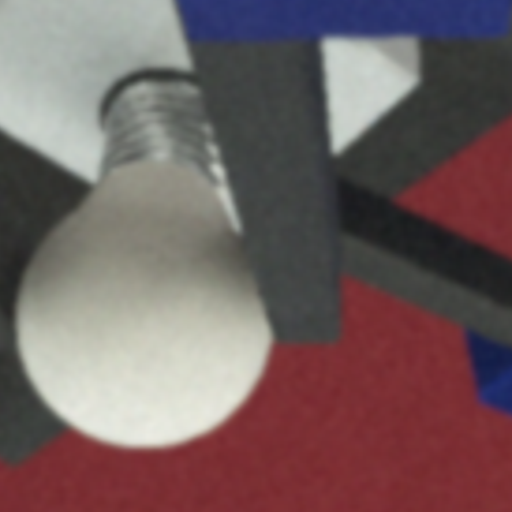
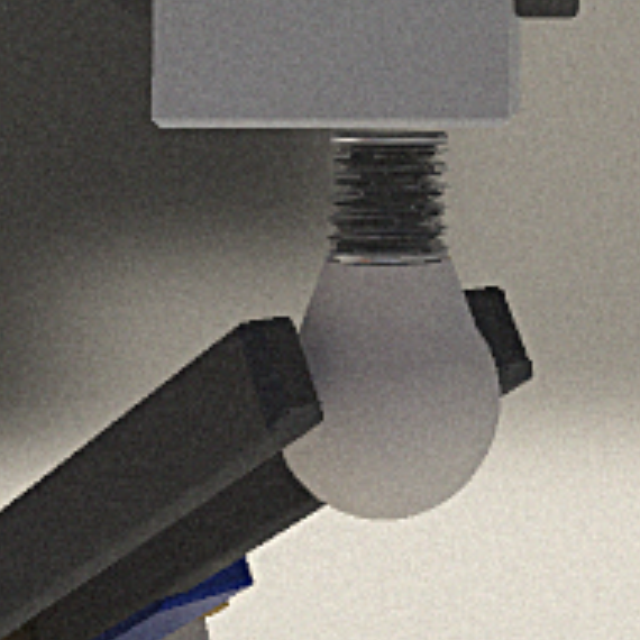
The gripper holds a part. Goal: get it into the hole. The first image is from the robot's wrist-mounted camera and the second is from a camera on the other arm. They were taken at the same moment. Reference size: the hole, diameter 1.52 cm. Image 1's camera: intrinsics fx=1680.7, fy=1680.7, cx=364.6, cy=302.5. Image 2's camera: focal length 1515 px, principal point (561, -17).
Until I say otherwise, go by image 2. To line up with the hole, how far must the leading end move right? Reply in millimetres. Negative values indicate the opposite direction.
0.4
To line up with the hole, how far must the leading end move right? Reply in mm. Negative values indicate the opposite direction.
0.4
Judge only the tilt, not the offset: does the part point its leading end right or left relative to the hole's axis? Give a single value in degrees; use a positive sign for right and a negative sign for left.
0
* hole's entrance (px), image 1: (166, 120)
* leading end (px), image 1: (168, 125)
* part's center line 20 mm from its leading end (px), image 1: (153, 250)
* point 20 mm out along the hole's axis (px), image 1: (151, 244)
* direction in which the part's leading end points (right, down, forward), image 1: [0.00, -0.72, 0.69]
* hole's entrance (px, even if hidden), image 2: (392, 123)
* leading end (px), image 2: (389, 132)
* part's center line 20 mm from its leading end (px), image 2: (388, 312)
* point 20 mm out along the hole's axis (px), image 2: (391, 302)
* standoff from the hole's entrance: 1.1 mm
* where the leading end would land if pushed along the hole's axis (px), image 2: (389, 123)
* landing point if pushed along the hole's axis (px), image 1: (169, 118)
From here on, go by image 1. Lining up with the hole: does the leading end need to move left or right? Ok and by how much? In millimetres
left, 0.3 mm
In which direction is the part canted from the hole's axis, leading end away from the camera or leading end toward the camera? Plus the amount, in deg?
0 degrees
